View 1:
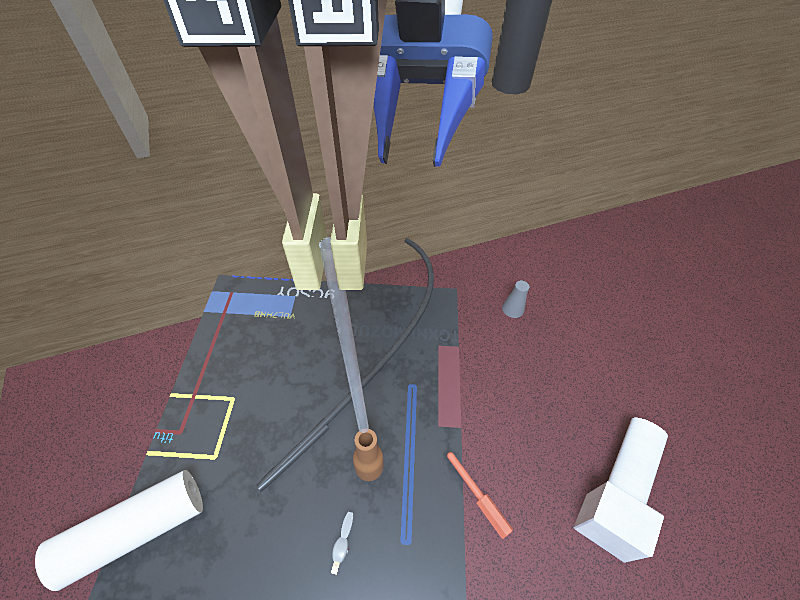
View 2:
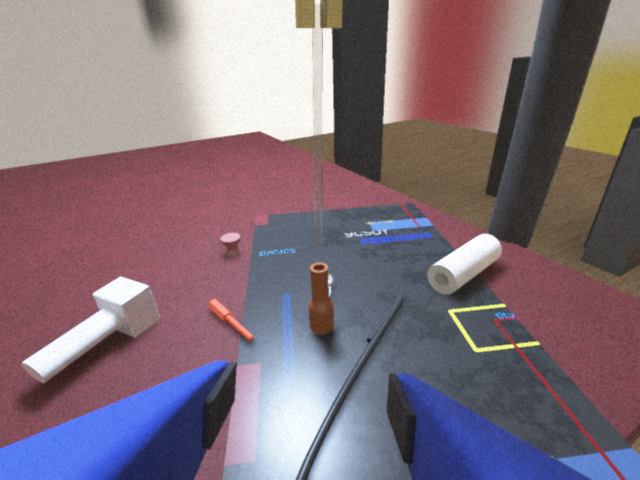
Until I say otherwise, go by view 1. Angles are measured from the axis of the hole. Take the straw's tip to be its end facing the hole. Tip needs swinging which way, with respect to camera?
Away from the camera.
